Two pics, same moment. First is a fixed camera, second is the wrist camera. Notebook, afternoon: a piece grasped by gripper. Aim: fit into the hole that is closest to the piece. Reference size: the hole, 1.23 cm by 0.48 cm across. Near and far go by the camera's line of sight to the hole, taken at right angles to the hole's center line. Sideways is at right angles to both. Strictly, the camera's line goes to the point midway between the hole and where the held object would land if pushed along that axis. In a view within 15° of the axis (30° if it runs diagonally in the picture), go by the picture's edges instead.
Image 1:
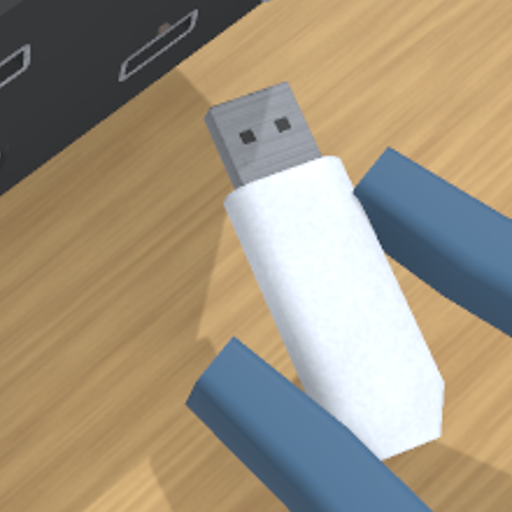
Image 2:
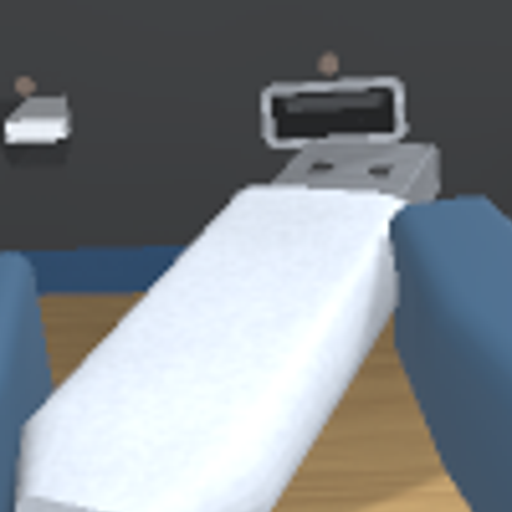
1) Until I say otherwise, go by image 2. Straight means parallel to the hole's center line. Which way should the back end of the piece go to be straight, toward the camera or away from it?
Toward the camera, by 10°.
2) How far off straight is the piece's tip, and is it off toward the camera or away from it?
10°, toward the camera
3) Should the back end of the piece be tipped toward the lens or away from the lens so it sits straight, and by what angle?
Toward the lens, 10°
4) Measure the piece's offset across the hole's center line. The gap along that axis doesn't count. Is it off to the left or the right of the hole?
right
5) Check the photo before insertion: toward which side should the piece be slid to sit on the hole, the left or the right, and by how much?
The left, 4 mm
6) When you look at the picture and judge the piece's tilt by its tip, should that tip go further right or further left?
The tip should go further left.
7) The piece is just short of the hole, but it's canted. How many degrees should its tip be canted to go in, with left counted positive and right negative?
+16°
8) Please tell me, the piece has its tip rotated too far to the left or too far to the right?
Too far to the right.
